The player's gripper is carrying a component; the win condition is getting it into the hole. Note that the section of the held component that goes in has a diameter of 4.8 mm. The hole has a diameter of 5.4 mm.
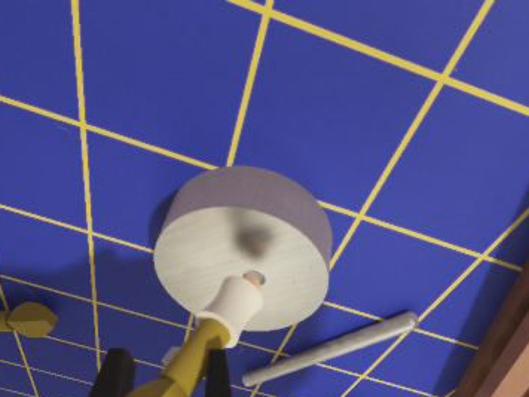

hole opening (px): (253, 279)
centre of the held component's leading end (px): (251, 281)
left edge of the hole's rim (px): (243, 276)
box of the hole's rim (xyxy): [243, 271, 264, 286]
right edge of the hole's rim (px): (264, 281)
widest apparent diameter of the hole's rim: 22 px
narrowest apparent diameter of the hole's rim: 15 px
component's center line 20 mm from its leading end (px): (208, 340)
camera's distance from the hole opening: 11.4 cm
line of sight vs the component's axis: 50°
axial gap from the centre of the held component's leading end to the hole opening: 4.4 mm
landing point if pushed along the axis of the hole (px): (254, 268)
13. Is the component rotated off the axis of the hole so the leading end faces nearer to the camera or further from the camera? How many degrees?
further, 1°
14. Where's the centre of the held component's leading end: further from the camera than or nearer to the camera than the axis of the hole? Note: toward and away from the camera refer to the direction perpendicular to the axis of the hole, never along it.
nearer
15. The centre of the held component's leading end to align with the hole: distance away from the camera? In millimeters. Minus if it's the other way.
3.8
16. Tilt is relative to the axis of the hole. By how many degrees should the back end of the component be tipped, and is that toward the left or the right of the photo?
19°, toward the right.
